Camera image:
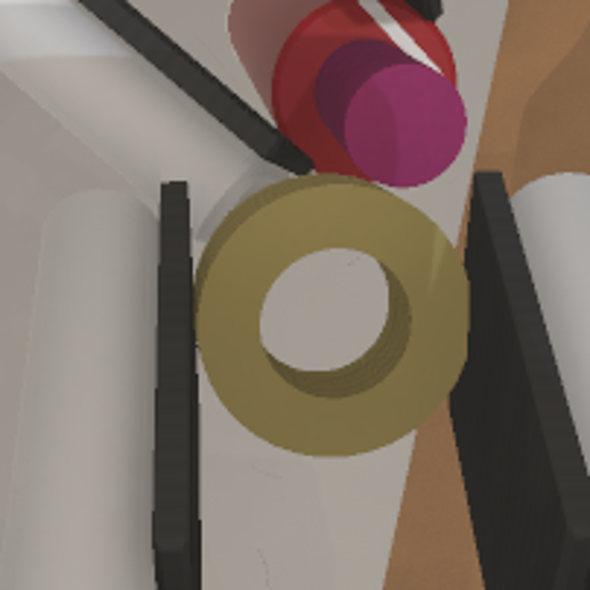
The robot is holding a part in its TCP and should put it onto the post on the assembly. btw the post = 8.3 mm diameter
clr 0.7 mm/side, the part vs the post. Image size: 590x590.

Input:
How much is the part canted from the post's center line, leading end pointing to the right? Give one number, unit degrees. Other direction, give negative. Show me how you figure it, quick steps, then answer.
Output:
Leading end at (319, 303)
10 mm back along its center line: (341, 332)
If it were straight, that would be at (336, 344)
The difference has a component of 5.0 px to the right
At about 15.91 px/mm, that's 5.0 / 15.91 = 0.3 mm
Its tail end leans asin(0.3 / 10) = 2° that way, so its leading end points to the left
=> -2
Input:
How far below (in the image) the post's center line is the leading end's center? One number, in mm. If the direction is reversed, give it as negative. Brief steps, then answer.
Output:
Leading end at (319, 303), post at (405, 126)
Gap along the axis ≈ 1.6 mm
Pushed straight on, it lands at (316, 297)
Its miss has a component of 170.1 px toward the bottom of the picture
Scale that way ≈ 14.38 px/mm
Offset = 170.1 / 14.38 = 11.8 mm
=> 11.8
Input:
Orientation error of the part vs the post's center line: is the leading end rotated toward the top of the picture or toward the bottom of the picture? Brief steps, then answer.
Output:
Leading end at (319, 303)
10 mm back along its center line: (341, 332)
If it were straight, that would be at (336, 344)
The difference has a component of 12.0 px toward the top of the picture
At about 15.35 px/mm, that's 12.0 / 15.35 = 0.8 mm
Its tail end leans asin(0.8 / 10) = 5° that way, so its leading end points toward the bottom of the picture
=> down
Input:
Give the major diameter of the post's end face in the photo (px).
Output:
126
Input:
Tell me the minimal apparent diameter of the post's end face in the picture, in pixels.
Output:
119
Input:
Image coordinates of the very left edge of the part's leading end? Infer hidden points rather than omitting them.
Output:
(191, 304)
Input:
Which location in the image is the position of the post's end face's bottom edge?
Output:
(402, 187)
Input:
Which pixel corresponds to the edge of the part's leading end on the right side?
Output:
(446, 301)
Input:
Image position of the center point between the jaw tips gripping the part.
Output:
(326, 297)
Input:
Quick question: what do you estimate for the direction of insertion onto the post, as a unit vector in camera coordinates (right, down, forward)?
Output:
[-0.03, -0.34, 0.94]
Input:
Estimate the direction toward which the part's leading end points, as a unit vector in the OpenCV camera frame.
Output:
[-0.06, -0.27, 0.96]
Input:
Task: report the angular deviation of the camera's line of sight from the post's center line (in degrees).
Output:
13
